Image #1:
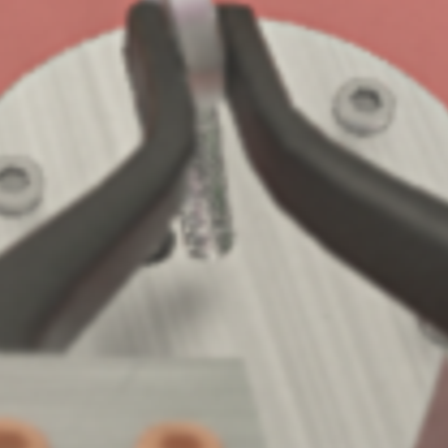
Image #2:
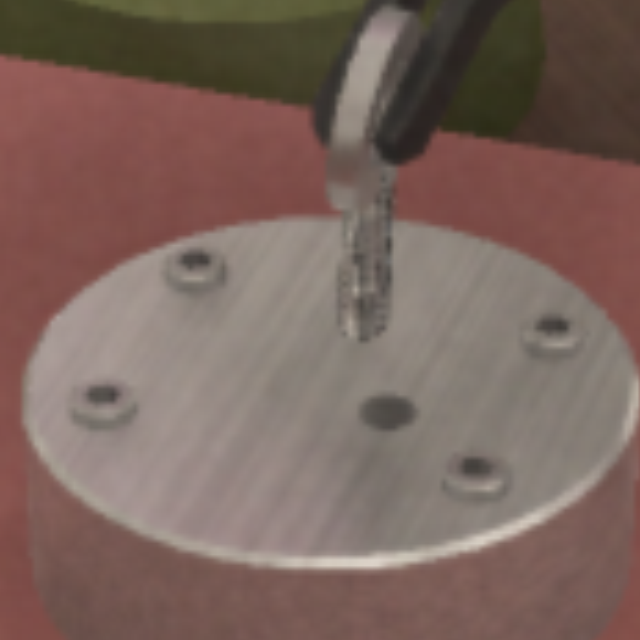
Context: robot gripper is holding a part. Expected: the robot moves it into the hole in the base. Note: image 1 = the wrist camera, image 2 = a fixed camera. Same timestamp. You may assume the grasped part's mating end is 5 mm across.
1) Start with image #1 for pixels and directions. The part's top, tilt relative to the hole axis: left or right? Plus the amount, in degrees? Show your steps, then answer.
Lower end at [209, 243]
30 mm back along its center line: [174, 10]
If it were straight, that would be at [254, 74]
The difference has a component of 92.0 px left
At about 12.39 px/mm, that's 92.0 / 12.39 = 7.4 mm
Its top leans asin(7.4 / 30) = 14° that way, so its lower end points right
So: Left, 14 degrees
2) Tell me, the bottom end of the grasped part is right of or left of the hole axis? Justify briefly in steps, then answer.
Lower end at [209, 243], hole at [146, 239]
Gap along the axis ≈ 6.5 mm
Pushed straight in, it lands at [201, 272]
Its miss has a component of 61.0 px right
Scale that way ≈ 10.07 px/mm
Offset = 61.0 / 10.07 = 6.1 mm
So: Right
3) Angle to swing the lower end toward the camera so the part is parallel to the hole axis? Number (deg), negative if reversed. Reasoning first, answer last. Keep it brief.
Lower end at [209, 243]
30 mm back along its center line: [174, 10]
If it were straight, that would be at [254, 74]
The difference has a component of 58.8 px away from the camera
At about 10.18 px/mm, that's 58.8 / 10.18 = 5.8 mm
Its top leans asin(5.8 / 30) = 11° that way, so its lower end points toward the camera
So: -11
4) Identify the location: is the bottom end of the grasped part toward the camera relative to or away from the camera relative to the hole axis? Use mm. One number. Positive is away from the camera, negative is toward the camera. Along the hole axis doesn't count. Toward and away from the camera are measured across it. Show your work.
Image #1: lower end at [209, 243], hole at [146, 239]
Image #2: lower end at [362, 322], hole at [388, 412]
Let g be the gap along the axis, d the offset away from image #1's camera, and s the offset to the right in image #1
s ≈ 6.1 mm
In image #1 it looks 0.6 mm out along the axis: 0.45 g + 0.89 d - 0.04 s = 0.6
In image #2 it looks 8.8 mm out along the axis: 0.82 g - 0.4 d + 0.41 s = 8.8
Solving: g = 6.5 mm, d = -2.4 mm
So: -2.4
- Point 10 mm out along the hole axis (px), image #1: [156, 193]
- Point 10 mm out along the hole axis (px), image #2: [388, 326]
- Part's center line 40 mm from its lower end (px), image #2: [376, 45]
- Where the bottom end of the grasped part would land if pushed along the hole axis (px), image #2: [362, 377]
